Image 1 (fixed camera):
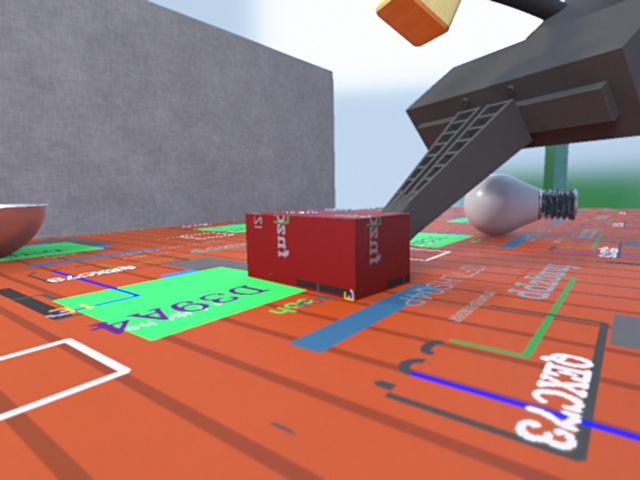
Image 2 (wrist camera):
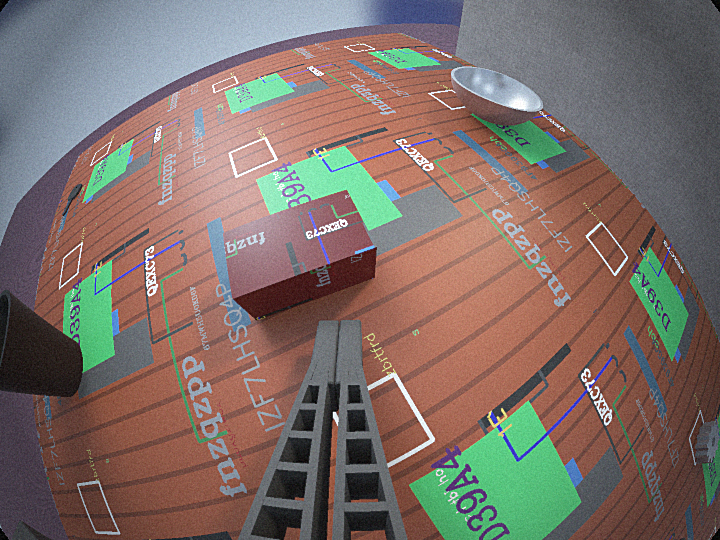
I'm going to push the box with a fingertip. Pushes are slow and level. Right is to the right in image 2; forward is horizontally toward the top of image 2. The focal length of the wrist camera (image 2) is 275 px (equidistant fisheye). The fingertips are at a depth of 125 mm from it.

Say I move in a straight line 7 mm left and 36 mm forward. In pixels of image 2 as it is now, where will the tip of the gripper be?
(329, 267)

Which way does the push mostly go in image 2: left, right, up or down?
up

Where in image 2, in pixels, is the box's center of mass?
(299, 255)

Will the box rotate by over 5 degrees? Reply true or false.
true
